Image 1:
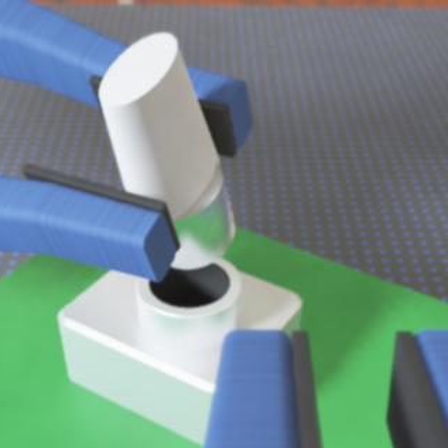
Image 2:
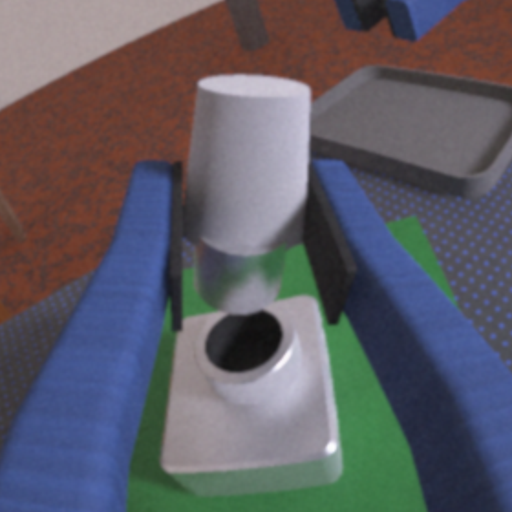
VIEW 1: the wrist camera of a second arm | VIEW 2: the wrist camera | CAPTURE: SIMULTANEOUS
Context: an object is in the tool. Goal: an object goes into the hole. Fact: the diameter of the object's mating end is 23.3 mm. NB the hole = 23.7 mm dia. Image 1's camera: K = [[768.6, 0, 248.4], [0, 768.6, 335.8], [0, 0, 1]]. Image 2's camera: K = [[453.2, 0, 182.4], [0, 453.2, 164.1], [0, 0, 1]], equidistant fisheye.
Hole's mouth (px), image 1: [189, 282]
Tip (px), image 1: [192, 235]
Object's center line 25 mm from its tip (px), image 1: [171, 170]
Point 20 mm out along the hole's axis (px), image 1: [187, 224]
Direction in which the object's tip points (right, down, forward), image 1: [0.14, 0.51, 0.85]
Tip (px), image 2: [236, 283]
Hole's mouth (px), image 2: [243, 339]
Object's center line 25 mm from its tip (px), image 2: [244, 208]
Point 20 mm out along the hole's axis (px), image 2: [224, 295]
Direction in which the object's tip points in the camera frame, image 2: [0.00, 0.86, 0.51]
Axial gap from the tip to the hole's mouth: 19.8 mm
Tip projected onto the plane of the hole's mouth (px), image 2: [254, 327]
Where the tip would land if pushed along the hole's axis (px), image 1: [194, 292]
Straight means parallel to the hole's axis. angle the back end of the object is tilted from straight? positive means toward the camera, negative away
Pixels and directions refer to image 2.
+5°
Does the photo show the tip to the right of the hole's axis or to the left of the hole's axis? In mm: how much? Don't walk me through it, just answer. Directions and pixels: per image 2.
Right, 4.3 mm
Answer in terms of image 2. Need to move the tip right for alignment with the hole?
No
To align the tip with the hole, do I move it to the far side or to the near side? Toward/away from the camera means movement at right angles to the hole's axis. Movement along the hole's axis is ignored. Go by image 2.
Near side
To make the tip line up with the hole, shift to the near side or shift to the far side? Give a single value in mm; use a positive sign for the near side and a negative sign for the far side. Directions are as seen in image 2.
+2.7
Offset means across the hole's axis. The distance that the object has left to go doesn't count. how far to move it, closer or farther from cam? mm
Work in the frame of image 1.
farther, 5.0 mm
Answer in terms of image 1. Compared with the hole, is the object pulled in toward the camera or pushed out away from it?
Pulled in
